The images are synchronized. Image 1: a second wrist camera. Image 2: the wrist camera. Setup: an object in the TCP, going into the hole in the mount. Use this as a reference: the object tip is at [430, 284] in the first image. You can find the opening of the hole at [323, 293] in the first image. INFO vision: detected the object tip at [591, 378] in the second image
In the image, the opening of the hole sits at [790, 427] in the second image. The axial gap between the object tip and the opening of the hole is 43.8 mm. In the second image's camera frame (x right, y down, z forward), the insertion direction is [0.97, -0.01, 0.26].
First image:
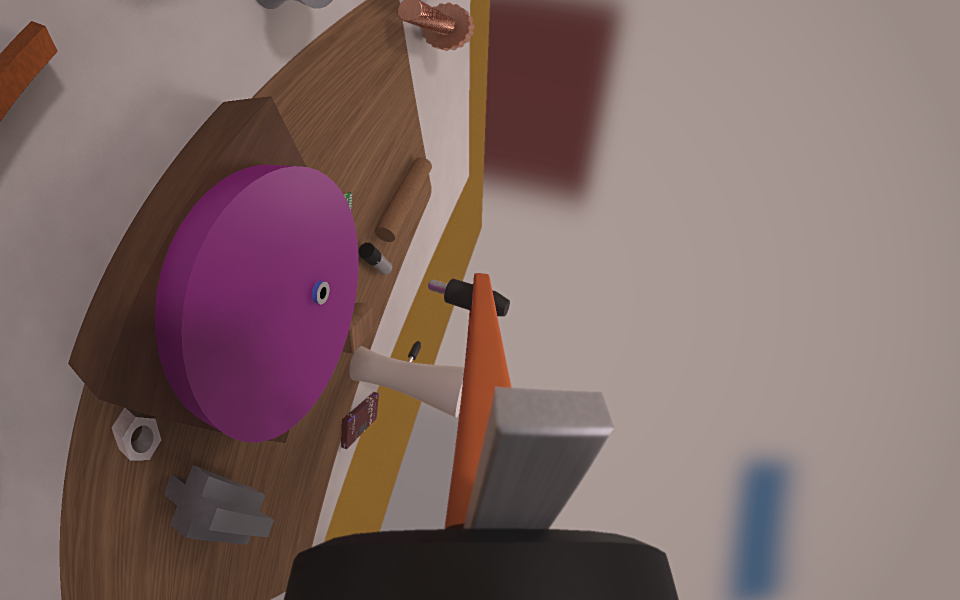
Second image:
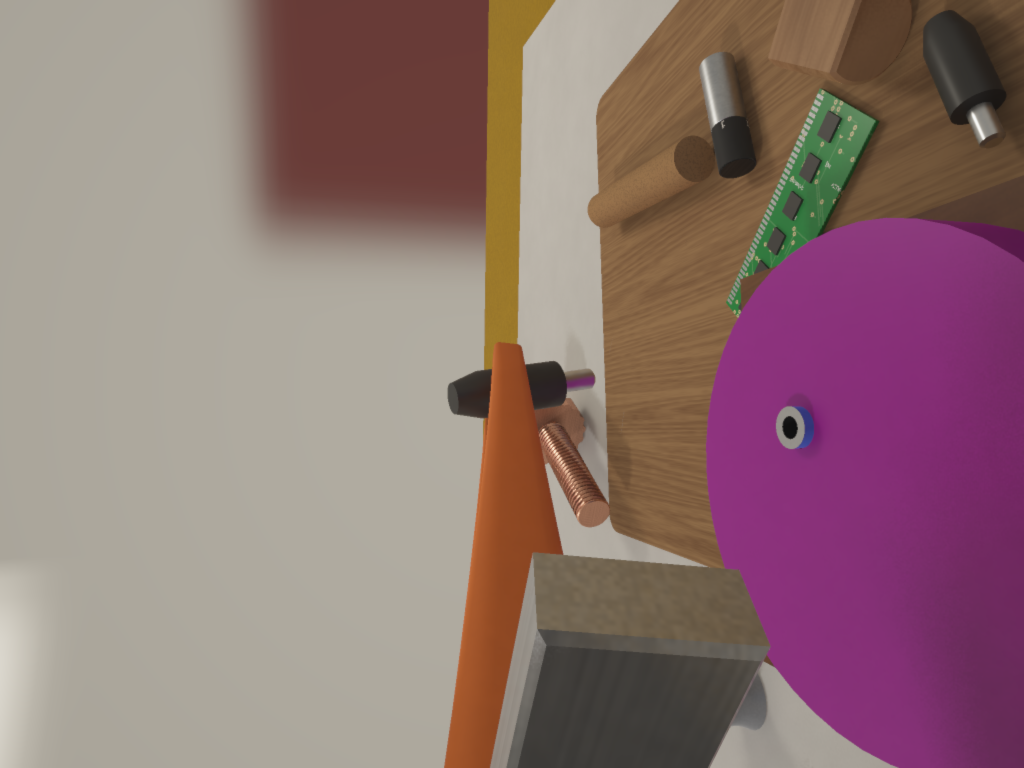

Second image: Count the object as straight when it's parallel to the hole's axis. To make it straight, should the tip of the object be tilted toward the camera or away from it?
The tip should be tilted 9° toward the camera.
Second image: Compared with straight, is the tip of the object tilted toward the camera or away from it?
The tip is tilted 9° away from the camera.
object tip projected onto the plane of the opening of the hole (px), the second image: [735, 377]
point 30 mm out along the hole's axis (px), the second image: [682, 430]
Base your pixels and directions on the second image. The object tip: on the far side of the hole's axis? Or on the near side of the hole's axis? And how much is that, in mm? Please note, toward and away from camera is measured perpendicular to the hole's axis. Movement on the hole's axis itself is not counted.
far side, 23 mm
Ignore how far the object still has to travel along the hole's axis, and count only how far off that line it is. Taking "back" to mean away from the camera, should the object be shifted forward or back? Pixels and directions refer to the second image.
forward
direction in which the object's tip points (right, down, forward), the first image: [-0.92, -0.28, 0.29]
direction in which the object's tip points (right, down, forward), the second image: [0.90, -0.13, 0.41]
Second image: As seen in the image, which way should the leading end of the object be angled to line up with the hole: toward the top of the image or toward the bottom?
bottom
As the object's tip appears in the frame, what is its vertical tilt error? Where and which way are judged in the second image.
Tip tilted up
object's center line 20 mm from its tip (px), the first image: [467, 296]
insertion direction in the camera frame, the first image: [-0.97, -0.21, 0.11]
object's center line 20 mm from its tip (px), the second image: [524, 388]
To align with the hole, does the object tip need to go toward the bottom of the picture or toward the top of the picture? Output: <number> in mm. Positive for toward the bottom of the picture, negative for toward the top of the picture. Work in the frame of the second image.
14
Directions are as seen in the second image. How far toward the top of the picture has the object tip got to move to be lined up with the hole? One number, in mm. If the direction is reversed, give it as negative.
-14
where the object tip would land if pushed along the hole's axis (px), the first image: [351, 267]
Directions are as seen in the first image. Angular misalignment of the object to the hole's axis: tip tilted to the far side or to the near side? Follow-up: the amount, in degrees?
far side, 10°
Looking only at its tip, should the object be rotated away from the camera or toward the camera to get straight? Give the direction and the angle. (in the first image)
Toward the camera, 10°
